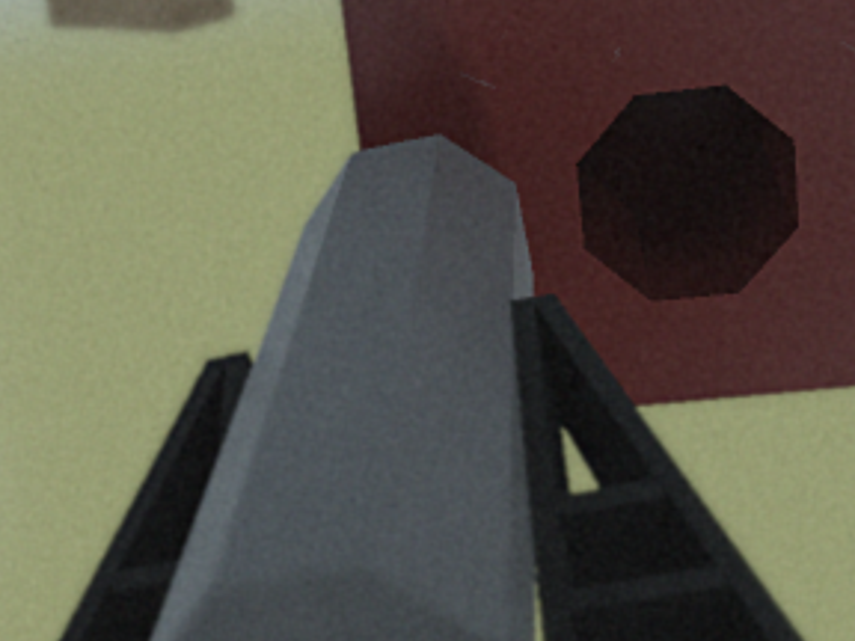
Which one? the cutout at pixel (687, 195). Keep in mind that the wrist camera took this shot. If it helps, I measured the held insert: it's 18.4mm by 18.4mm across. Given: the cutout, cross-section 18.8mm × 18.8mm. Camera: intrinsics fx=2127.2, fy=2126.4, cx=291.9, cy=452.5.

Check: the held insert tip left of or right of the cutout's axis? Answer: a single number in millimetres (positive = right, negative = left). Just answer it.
-23.3

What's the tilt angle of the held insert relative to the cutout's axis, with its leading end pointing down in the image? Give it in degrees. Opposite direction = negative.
0

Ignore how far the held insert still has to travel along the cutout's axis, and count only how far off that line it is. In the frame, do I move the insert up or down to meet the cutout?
up

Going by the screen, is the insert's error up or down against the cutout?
The error is down on the screen.

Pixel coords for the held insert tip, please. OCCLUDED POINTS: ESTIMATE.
(418, 245)

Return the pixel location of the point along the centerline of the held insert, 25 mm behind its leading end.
(402, 335)

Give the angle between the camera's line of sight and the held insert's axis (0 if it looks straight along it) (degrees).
16

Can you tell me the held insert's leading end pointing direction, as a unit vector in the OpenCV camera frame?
[0.10, -0.36, 0.93]

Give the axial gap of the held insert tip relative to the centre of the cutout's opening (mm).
8.1

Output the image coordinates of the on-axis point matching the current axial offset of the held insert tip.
(694, 219)

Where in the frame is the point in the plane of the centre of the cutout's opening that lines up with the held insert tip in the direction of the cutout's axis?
(422, 220)
